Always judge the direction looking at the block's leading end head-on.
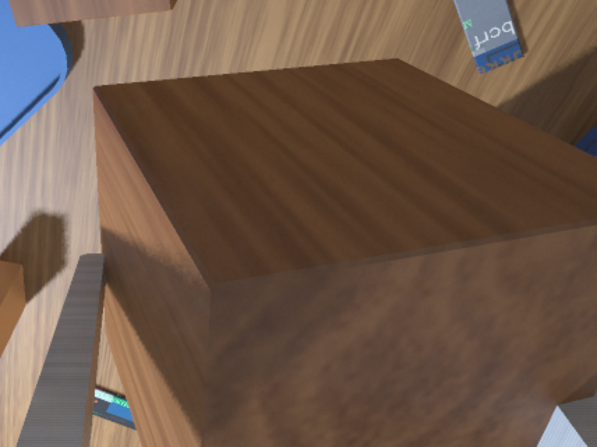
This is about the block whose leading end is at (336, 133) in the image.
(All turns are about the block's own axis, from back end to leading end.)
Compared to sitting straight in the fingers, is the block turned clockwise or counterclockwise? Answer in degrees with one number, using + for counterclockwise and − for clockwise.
16

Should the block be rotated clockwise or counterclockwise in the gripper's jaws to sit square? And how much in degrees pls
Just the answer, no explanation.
clockwise, 16°
